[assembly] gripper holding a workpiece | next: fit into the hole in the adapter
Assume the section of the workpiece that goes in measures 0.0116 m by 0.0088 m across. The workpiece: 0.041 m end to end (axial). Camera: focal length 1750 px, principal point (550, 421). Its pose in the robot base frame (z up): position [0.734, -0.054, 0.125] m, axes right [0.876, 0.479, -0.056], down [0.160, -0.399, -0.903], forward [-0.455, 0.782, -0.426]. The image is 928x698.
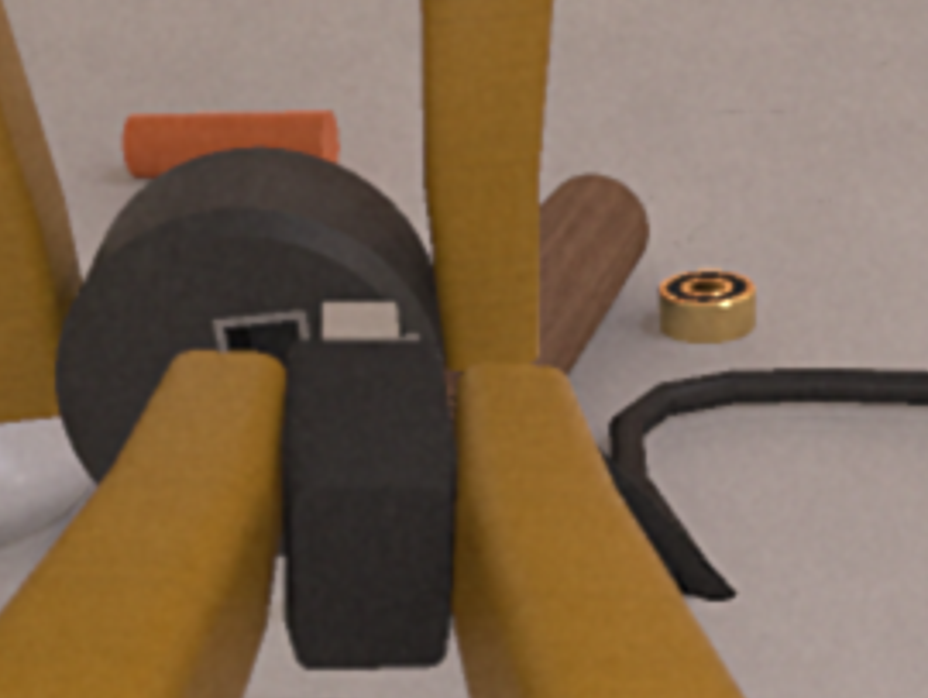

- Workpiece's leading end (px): (359, 359)
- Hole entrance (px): (270, 380)
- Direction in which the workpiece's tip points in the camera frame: [-0.12, -0.43, 0.90]
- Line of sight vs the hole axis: 24.9°
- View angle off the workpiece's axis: 23.4°
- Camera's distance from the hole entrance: 16.8 cm
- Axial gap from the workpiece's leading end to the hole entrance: 1.7 mm
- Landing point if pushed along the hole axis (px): (359, 352)
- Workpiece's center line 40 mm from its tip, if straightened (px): (344, 581)
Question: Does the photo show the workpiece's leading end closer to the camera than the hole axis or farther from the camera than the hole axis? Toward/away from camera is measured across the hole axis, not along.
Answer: Closer
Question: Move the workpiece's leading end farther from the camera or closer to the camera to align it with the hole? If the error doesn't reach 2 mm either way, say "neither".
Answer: Farther
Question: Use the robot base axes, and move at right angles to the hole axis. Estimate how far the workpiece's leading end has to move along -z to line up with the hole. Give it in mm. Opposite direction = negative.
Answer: 2.2
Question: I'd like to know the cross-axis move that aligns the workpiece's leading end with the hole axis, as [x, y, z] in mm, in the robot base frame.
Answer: [-7.3, -4.6, -2.2]
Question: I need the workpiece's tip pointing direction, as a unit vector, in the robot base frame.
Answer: [-0.58, 0.81, 0.01]
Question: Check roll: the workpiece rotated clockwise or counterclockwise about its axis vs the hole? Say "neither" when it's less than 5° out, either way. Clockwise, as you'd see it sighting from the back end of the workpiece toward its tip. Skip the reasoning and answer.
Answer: Clockwise
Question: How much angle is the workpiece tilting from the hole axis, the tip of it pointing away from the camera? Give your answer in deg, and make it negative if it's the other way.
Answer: 0.8
